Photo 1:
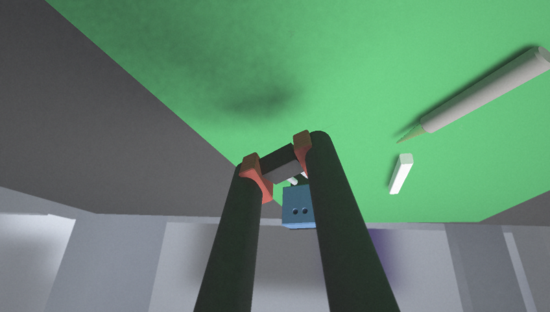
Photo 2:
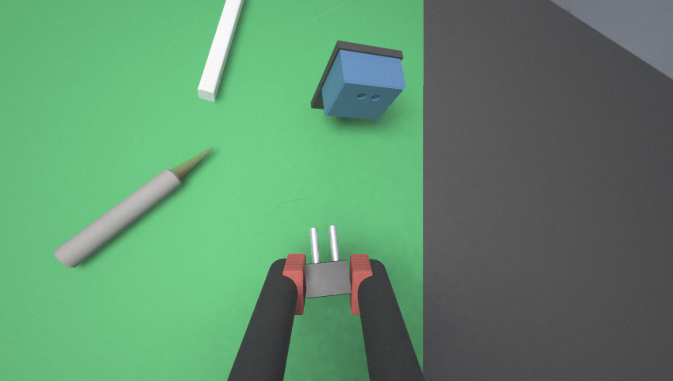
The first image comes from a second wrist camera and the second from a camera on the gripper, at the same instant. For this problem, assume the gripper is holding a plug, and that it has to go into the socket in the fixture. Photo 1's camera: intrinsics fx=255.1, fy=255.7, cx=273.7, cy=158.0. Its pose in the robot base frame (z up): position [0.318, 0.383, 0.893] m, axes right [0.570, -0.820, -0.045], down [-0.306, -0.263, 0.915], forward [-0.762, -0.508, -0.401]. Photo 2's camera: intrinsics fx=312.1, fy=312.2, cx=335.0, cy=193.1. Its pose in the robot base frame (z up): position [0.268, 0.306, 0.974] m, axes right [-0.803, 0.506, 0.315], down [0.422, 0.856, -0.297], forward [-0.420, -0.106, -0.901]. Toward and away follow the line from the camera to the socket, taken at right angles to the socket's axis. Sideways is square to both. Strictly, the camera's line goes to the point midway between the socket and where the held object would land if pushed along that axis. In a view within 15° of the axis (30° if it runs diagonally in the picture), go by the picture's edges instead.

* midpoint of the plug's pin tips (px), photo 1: (301, 178)
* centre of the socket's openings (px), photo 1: (299, 211)
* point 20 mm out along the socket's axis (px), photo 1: (288, 205)
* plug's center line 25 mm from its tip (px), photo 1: (278, 161)
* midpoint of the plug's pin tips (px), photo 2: (322, 227)
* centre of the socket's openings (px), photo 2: (368, 97)
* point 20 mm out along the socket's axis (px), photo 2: (374, 132)
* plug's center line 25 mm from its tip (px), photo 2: (328, 289)
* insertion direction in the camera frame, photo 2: [-0.11, -0.95, 0.28]
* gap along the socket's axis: 65.6 mm
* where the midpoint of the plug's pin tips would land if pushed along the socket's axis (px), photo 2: (309, 92)
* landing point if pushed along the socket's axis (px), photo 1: (338, 206)

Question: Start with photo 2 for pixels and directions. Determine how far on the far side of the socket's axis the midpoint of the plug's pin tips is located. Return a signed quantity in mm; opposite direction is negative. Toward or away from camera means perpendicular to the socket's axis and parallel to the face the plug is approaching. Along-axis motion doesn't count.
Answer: -11.1

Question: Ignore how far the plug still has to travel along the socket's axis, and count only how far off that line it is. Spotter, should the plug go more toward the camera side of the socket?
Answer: No

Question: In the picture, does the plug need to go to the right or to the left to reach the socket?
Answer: It needs to go to the right.

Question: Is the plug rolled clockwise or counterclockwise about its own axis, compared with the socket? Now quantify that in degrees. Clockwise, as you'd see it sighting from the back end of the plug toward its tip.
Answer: counterclockwise, 18°

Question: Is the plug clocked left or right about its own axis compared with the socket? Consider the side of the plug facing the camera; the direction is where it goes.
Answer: left
